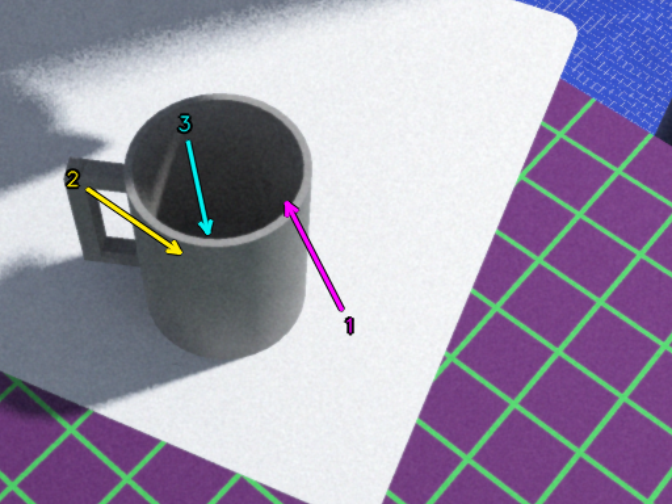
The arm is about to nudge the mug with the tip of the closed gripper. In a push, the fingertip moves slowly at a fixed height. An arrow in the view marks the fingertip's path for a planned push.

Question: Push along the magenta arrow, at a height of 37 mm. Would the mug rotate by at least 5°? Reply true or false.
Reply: true

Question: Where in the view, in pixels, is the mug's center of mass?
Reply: (209, 238)

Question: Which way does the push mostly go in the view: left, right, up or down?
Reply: up
